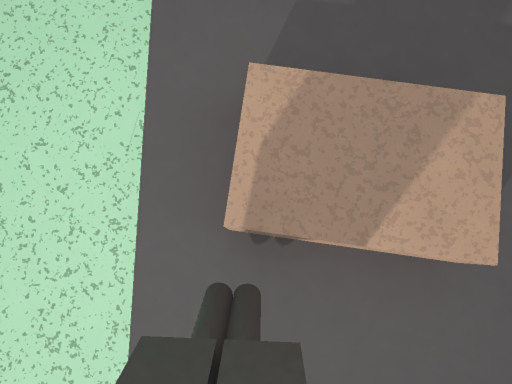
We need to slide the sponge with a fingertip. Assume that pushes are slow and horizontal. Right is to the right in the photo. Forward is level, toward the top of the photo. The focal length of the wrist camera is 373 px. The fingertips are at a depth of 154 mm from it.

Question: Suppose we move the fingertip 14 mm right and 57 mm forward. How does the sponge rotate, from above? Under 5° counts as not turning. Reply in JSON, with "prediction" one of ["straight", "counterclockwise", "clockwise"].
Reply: {"prediction": "clockwise"}
